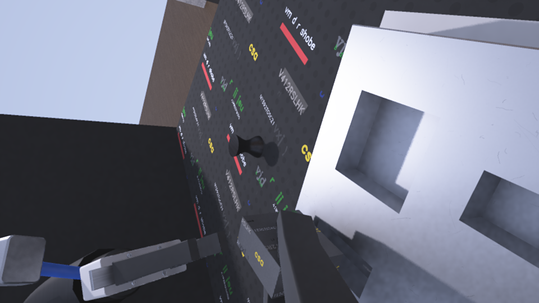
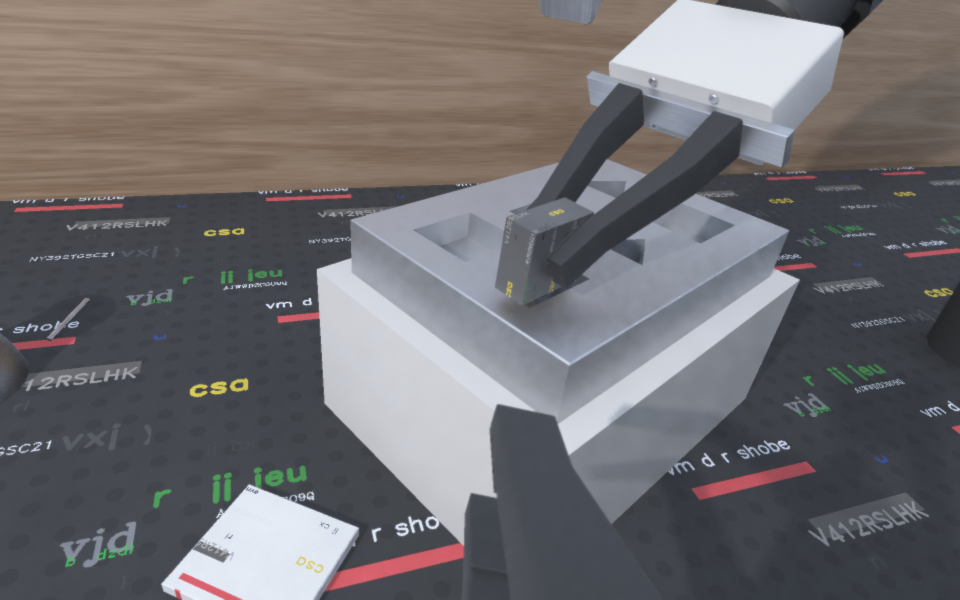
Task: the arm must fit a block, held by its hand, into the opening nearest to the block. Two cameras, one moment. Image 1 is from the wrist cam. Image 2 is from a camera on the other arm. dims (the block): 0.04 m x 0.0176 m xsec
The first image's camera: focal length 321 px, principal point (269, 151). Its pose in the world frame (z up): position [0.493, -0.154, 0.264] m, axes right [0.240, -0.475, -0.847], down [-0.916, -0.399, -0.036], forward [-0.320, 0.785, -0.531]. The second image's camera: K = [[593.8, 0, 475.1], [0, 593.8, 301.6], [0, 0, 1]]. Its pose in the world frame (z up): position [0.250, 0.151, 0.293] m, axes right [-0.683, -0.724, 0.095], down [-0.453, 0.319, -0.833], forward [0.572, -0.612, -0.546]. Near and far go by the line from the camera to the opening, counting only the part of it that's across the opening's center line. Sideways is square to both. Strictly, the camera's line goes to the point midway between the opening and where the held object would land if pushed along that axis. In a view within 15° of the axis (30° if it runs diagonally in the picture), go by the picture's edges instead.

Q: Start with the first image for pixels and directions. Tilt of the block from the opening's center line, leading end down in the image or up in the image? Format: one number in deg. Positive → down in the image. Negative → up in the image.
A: -1

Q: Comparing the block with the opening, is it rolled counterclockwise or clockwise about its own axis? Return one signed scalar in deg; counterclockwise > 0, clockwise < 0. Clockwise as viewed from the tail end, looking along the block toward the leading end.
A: 0

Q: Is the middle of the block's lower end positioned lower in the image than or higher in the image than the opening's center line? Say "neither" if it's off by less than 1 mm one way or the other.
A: Higher

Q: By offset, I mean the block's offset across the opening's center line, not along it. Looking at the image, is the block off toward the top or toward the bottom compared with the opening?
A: It's off toward the top of the image.

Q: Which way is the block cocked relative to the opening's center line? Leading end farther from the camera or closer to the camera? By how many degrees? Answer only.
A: 2° closer

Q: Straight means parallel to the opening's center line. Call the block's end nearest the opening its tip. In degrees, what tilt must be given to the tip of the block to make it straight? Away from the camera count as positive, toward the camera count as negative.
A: +2°

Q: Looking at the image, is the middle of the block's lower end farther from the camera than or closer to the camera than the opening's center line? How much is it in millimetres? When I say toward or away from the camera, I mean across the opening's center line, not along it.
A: 10.4 mm farther
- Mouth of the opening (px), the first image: (338, 255)
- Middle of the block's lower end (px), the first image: (315, 243)
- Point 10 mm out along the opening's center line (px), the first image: (323, 258)
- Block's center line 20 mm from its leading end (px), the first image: (284, 248)
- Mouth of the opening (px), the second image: (550, 283)
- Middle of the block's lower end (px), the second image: (536, 283)
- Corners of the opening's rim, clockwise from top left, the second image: (509, 287), (562, 263), (590, 278), (537, 304)
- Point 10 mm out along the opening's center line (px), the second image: (553, 265)
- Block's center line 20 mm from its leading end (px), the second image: (544, 247)
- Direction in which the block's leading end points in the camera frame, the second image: [-0.12, 0.81, 0.57]
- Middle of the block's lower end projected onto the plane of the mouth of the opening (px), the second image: (535, 292)
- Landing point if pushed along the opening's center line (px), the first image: (322, 242)

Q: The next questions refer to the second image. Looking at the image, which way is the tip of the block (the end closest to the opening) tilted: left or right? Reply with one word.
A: left

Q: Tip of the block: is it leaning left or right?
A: Left.

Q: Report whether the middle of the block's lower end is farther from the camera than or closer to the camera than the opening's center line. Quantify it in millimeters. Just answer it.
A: 11.5 mm closer
